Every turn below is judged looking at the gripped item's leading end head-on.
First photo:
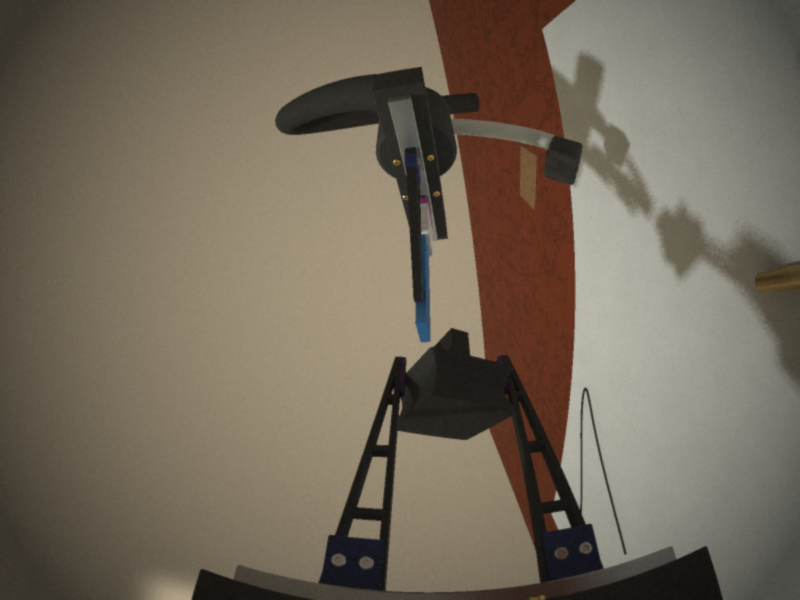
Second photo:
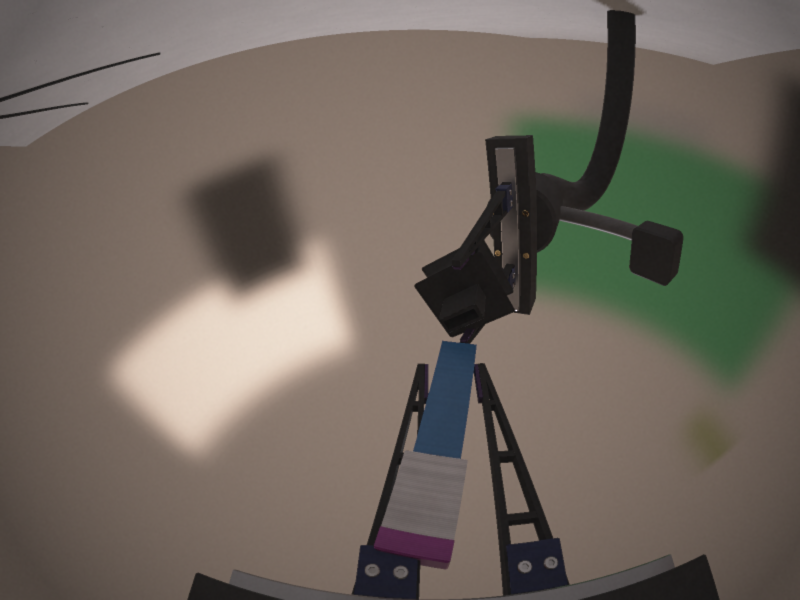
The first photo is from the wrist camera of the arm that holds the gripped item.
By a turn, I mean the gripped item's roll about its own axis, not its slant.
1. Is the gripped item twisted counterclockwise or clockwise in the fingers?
counterclockwise
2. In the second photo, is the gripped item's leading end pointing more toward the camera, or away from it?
toward
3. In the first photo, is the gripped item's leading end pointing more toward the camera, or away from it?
away
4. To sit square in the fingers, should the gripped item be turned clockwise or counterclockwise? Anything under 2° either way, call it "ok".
clockwise
